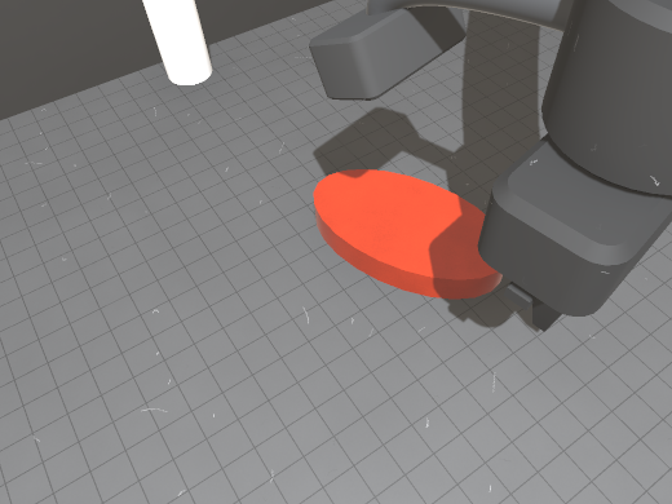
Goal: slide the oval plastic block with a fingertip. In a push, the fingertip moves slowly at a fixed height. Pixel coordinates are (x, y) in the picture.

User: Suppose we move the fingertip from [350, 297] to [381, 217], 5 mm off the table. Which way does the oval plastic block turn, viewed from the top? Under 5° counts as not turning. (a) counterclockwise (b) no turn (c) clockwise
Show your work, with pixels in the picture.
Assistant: In the picture, it goes mostly up.
The center of mass is at [406, 230]. Projected to the push's height, it's at [405, 235].
The push's line passes left of the center of mass.
Pushing up, left of the center of mass, turns it clockwise.
Answer: c
